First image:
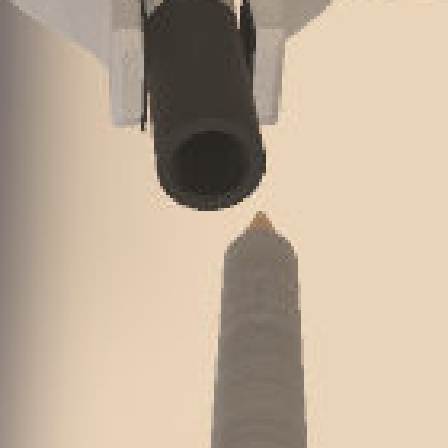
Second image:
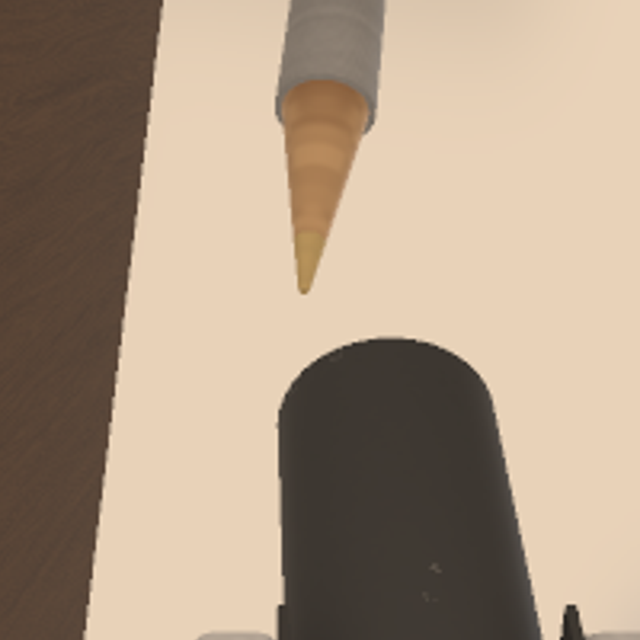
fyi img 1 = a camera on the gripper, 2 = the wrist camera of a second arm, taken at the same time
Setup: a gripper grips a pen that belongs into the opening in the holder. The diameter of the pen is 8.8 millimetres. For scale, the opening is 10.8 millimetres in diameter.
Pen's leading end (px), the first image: (260, 213)
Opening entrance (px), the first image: (211, 166)
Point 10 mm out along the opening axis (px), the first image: (217, 205)
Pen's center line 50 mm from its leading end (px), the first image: (259, 362)
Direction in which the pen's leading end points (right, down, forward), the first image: [0.13, -0.35, 0.93]
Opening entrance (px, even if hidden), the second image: (385, 420)
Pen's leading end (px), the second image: (304, 290)
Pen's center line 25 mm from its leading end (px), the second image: (330, 68)
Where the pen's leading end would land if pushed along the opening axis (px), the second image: (311, 407)
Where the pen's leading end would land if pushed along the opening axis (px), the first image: (250, 159)
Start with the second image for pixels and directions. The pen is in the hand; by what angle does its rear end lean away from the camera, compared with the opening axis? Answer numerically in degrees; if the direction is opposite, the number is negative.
-15
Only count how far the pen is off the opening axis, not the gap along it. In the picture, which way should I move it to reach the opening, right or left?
right
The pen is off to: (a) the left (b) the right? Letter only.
a
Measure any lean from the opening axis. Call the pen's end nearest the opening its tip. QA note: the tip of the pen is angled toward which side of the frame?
Left
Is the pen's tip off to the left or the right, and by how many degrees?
The left, 9°
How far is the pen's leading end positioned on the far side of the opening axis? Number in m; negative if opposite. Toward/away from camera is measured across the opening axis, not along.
-0.0017
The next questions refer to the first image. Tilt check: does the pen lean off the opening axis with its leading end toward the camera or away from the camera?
Away
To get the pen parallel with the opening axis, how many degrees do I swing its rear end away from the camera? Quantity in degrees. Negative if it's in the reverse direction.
17
